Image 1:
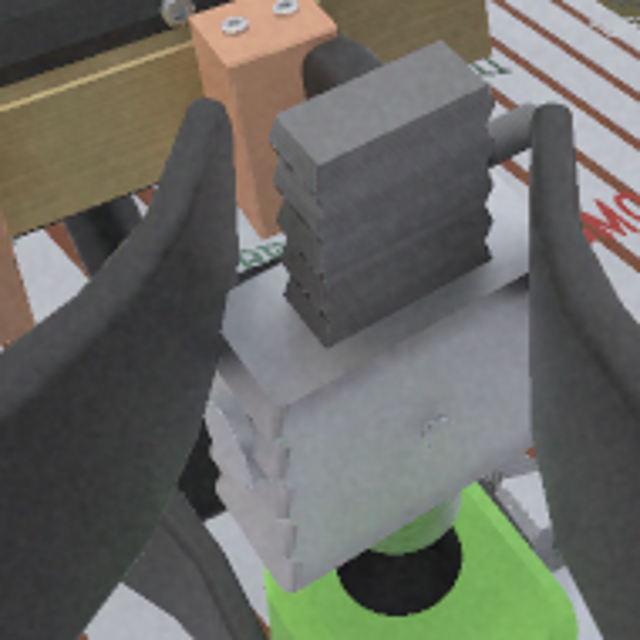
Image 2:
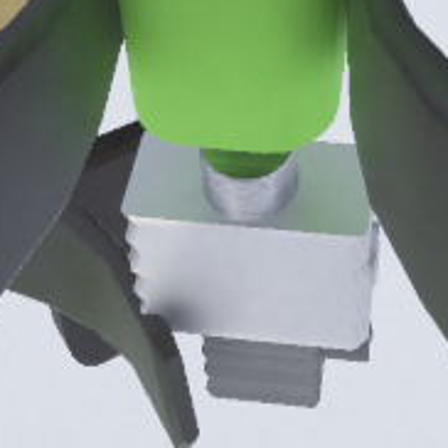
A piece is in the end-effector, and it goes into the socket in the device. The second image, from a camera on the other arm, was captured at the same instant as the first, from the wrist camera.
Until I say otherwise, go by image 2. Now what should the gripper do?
It's lined up and straight, so push it straight in.
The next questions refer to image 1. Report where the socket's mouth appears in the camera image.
[399, 556]
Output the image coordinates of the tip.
[397, 497]
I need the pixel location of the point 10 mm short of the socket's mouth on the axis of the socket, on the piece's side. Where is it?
[396, 489]
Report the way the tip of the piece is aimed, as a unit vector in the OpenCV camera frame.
[0.00, 0.81, 0.59]
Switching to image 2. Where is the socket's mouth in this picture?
[243, 85]
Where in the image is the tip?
[247, 140]
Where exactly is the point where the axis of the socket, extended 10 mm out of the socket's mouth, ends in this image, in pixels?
[248, 147]
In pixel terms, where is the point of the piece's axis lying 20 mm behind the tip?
[256, 254]
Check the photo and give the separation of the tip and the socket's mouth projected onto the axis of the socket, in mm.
9
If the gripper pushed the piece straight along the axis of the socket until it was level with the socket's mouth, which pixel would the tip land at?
[243, 84]
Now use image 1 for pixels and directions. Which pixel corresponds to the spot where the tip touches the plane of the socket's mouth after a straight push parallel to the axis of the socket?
[399, 556]
